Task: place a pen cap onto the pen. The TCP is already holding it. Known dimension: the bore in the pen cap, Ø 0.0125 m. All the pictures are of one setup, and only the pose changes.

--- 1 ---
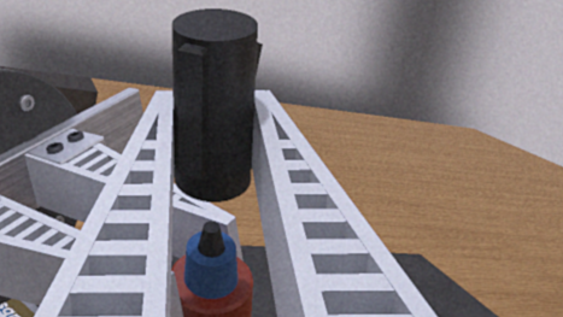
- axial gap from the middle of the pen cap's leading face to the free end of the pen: 11.8 mm

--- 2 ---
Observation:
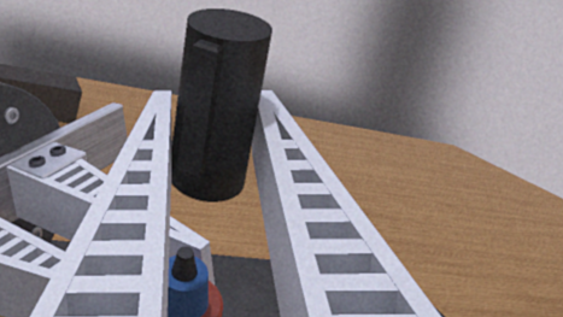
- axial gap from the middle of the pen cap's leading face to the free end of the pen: 19.9 mm

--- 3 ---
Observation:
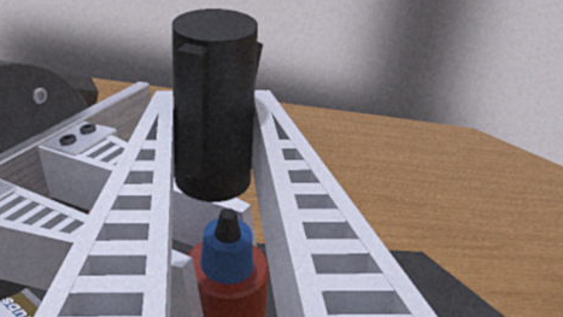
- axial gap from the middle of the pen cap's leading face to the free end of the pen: 10.7 mm

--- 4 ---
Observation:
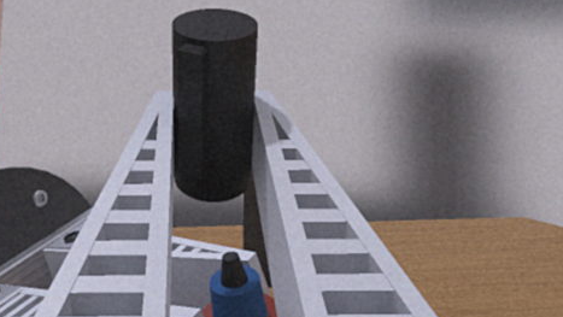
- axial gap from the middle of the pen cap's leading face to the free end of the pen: 17.5 mm
